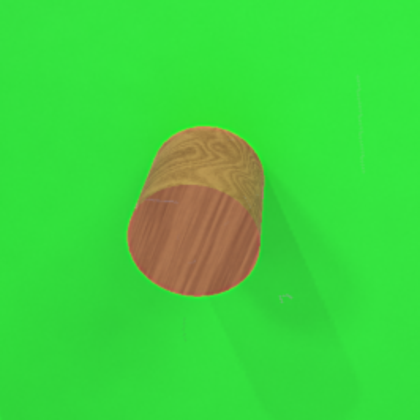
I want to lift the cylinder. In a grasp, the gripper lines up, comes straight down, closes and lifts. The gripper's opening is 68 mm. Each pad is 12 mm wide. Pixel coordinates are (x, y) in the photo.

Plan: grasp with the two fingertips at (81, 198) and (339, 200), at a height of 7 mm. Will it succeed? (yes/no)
yes
